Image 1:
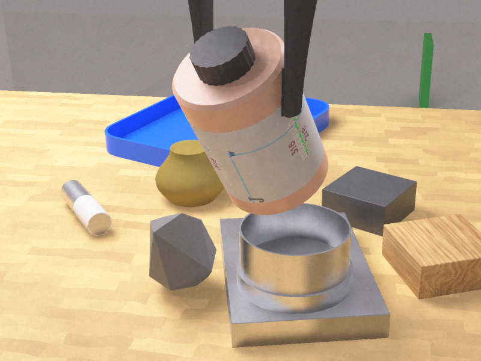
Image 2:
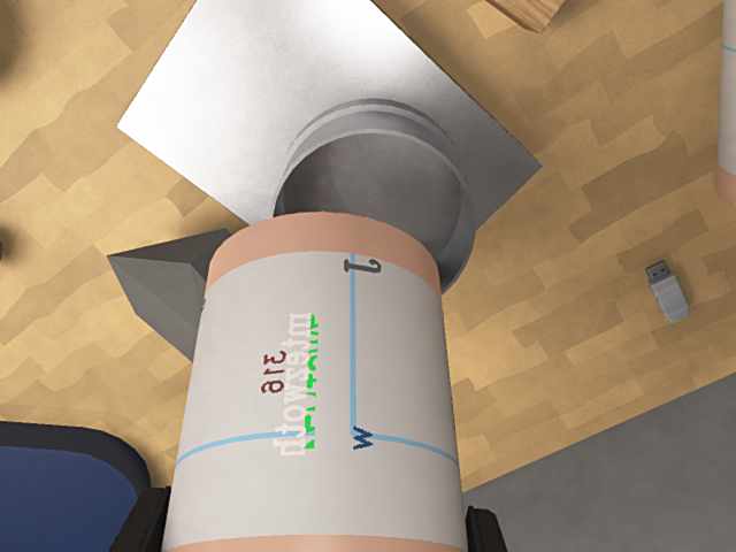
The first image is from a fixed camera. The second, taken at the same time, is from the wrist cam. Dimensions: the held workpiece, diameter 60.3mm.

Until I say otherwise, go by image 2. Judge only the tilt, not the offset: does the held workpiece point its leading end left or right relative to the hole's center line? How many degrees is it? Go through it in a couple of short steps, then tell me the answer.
Leading end at x=325, y=279
50 mm back along its center line: x=319, y=470
If it were straight, that would be at x=305, y=404
The difference has a component of 16.9 px right
At about 4.91 px/mm, that's 16.9 / 4.91 = 3.4 mm
Its tail end leans asin(3.4 / 50) = 4° that way, so its leading end points left
Answer: 4° left
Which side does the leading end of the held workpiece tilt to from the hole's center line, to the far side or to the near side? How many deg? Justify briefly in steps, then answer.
If it were straight, the held workpiece would be seen about 29° from end-on
It's seen about 57° from end-on
Its tail end leans 57 - 29 = 28° to the far side, so its leading end points to the near side
Answer: 28° to the near side
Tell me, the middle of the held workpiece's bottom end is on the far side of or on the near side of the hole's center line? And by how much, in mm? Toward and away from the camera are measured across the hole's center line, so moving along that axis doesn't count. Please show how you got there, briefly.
Image 2: leading end at x=325, y=279, hole at x=371, y=233
Image 1: leading end at x=277, y=175, hole at x=294, y=227
Let g be the gap along the axis, d the offset away from image 2's camera, and s the offset to the right in image 2
s ≈ -12.3 mm
In image 2 it looks 12.6 mm out along the axis: 0.4 g + 0.91 d + 0.08 s = 12.6
In image 1 it looks 29.4 mm out along the axis: 0.88 g - 0.33 d - 0.34 s = 29.4
Solving: g = 29.4 mm, d = 2.0 mm
Answer: 2.0 mm to the far side
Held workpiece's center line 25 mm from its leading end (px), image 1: x=264, y=146
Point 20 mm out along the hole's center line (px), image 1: x=295, y=196
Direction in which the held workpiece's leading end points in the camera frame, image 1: [0.33, 0.64, 0.69]
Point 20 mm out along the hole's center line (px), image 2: x=371, y=261
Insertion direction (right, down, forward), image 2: [0.02, -0.47, 0.88]
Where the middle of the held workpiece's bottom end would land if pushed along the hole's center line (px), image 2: x=332, y=235
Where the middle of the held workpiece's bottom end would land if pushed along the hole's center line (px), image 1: x=277, y=221
